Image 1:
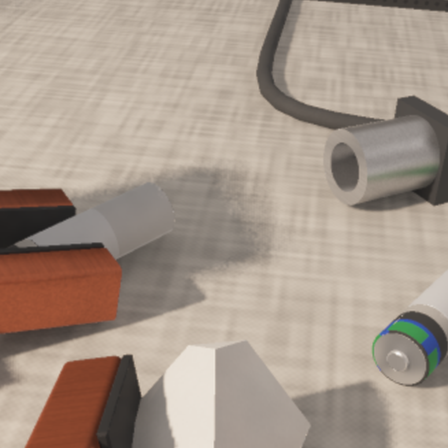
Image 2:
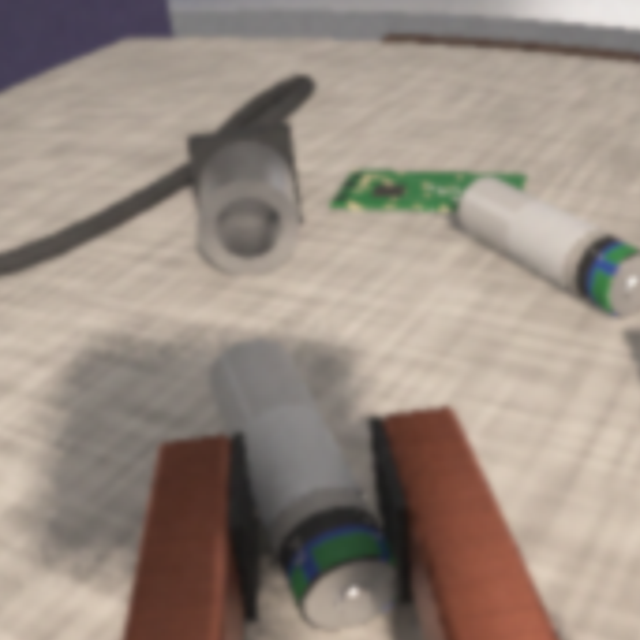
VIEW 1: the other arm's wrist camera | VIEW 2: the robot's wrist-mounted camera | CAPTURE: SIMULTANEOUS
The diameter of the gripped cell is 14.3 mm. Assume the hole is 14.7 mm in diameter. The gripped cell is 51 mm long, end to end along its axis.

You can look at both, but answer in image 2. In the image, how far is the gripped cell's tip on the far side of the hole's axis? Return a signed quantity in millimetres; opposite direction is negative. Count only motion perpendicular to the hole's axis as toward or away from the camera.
0.4

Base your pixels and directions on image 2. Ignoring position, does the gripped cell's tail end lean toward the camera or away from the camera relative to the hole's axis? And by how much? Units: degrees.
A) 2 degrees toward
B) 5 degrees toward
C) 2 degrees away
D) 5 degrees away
D

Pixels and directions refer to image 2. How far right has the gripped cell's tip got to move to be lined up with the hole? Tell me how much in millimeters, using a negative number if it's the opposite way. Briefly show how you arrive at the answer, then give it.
Leading end at (250, 373), hole at (248, 228)
Gap along the axis ≈ 59.6 mm
Pushed straight in, it lands at (243, 230)
Its miss has a component of 4.9 px left
Scale that way ≈ 4.58 px/mm
Offset = 4.9 / 4.58 = 1.1 mm
So: 1.1

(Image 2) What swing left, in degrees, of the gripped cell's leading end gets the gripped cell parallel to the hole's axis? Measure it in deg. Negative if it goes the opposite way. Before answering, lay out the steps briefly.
Leading end at (250, 373)
50 mm back along its center line: (353, 596)
If it were straight, that would be at (260, 587)
The difference has a component of 93.6 px right
At about 7.96 px/mm, that's 93.6 / 7.96 = 11.8 mm
Its tail end leans asin(11.8 / 50) = 14° that way, so its leading end points left
So: -14
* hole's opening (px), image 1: (344, 167)
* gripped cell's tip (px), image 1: (159, 206)
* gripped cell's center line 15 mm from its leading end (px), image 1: (113, 229)
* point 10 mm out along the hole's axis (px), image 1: (316, 173)
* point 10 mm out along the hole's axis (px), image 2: (249, 246)
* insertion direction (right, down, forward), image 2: [-0.03, -0.58, 0.82]
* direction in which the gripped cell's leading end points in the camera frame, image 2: [-0.27, -0.61, 0.74]
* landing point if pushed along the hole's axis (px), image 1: (342, 167)
